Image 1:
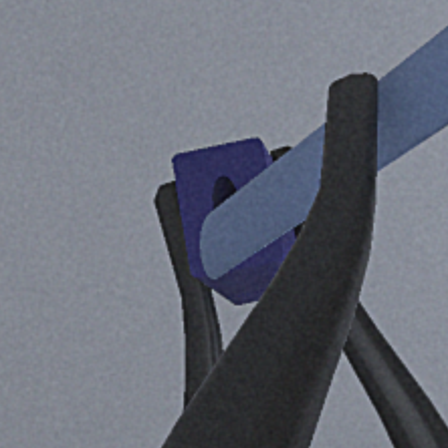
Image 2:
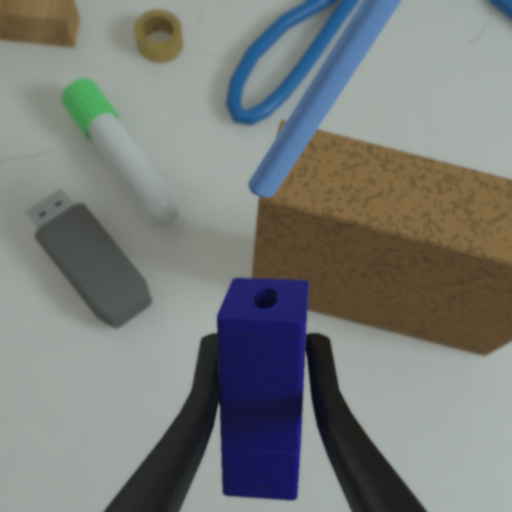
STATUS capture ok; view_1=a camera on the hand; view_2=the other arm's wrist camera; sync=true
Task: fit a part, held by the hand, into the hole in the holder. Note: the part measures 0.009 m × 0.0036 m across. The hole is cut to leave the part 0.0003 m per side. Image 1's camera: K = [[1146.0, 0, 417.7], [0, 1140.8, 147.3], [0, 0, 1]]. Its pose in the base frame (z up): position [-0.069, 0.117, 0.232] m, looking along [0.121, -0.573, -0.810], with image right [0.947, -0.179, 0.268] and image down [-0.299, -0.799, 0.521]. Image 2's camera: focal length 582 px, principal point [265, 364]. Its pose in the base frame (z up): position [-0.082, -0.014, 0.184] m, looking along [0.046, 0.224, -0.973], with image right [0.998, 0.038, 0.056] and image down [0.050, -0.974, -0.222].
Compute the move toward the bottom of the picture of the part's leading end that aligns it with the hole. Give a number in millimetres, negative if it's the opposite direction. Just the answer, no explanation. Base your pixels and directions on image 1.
-9.2

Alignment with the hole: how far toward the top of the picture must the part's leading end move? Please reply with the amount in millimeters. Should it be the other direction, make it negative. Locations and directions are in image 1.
9.2

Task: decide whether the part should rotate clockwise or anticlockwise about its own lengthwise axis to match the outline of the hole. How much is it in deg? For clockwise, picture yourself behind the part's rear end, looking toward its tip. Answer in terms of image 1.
10° anticlockwise

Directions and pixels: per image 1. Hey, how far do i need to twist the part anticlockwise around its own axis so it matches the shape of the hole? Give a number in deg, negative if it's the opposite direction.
10

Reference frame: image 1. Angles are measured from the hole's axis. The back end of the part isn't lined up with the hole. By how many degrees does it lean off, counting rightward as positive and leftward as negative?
+32°

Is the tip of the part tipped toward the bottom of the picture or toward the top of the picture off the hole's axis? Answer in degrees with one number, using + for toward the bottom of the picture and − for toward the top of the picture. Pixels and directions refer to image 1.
8

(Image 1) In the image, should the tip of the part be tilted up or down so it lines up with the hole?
up
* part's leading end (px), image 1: [212, 246]
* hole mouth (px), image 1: [227, 206]
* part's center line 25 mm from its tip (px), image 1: [295, 185]
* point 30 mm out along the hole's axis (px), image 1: [183, 156]
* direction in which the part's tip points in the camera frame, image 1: [-0.51, 0.34, 0.79]
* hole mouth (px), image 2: [265, 297]
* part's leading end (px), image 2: [259, 190]
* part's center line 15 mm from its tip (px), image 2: [325, 89]
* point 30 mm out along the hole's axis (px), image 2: [267, 99]
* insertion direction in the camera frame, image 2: [-0.01, 0.89, 0.46]
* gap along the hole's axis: 19.2 mm
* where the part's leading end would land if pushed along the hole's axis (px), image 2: [259, 320]
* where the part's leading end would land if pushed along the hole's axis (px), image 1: [237, 268]
